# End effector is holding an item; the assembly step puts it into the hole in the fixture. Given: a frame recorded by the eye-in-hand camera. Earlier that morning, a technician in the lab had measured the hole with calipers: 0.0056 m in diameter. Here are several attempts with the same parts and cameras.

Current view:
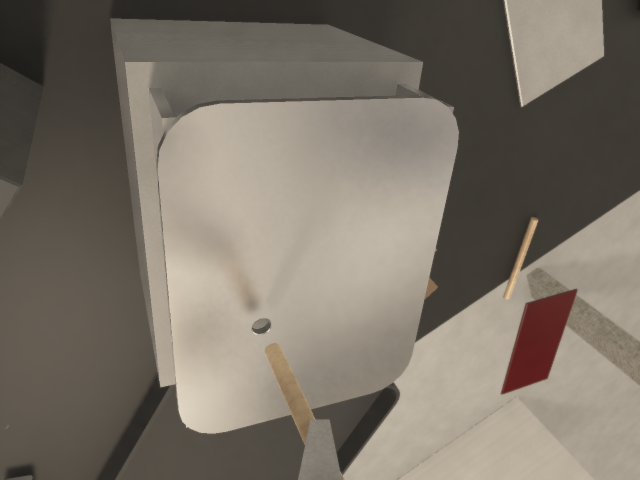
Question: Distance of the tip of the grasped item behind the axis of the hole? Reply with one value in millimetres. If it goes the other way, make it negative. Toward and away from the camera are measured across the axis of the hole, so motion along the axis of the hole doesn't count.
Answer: 0.0
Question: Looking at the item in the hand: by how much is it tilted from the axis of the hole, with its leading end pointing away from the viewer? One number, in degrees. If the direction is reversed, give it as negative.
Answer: 0
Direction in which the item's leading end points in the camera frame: [-0.37, -0.48, 0.79]

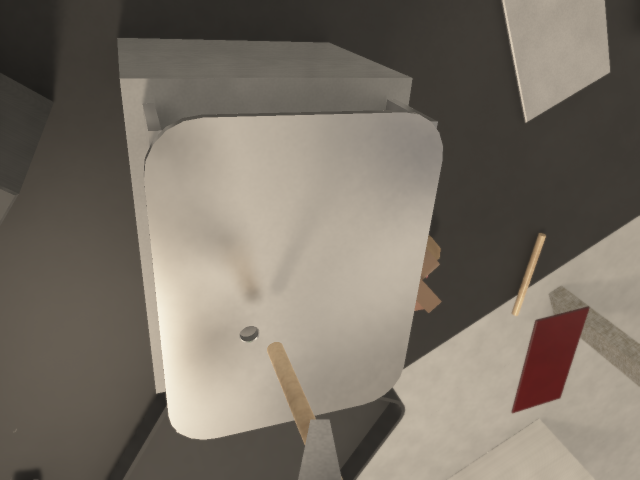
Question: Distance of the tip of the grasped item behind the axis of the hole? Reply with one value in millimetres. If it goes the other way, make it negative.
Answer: -3.1
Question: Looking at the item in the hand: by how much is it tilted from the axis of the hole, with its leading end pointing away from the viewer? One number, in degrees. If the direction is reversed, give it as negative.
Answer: -2
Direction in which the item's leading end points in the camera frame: [-0.35, -0.49, 0.79]
